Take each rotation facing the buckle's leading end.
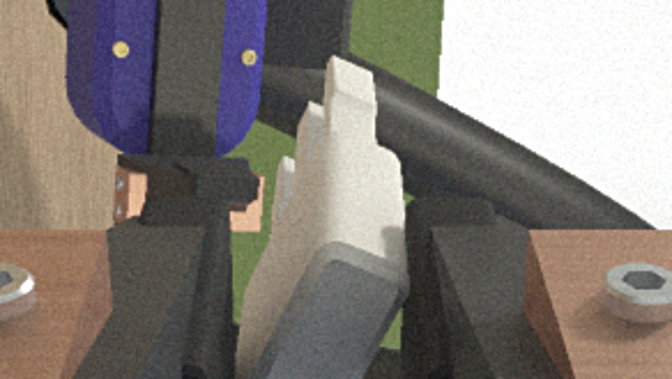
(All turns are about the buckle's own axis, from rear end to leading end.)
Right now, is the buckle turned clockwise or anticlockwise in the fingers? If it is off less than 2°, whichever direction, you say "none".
Anticlockwise
